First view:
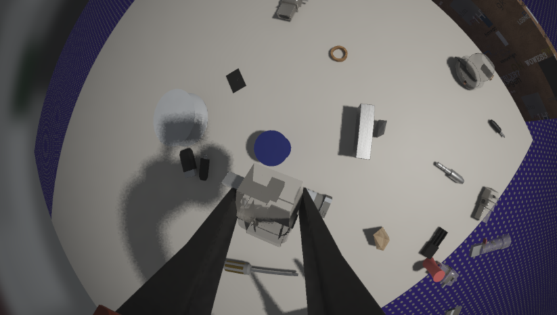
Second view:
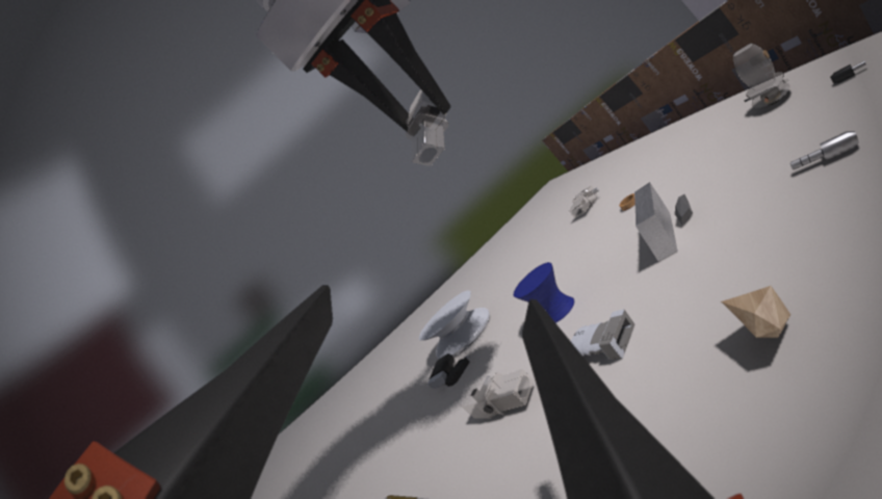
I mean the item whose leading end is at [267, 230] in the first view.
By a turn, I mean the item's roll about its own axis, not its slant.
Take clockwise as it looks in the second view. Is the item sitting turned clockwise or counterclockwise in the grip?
counterclockwise
